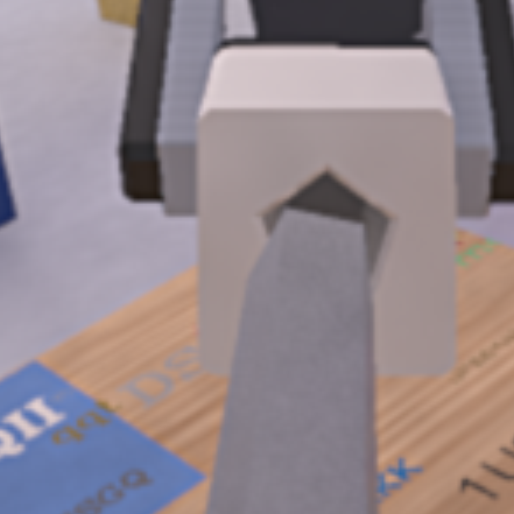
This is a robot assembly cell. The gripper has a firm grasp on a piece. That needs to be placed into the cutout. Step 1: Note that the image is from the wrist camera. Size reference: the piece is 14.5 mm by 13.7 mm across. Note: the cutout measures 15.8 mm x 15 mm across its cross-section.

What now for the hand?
Roll the piece 25 degrees clockwise, as seen from its tail end. Move the piece 1.3 mm right and 1.8 mm to the far side. Then push it straight in.
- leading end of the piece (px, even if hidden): [314, 266]
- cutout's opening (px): [326, 241]
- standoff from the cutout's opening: 11.5 mm
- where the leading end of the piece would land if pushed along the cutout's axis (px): [315, 226]
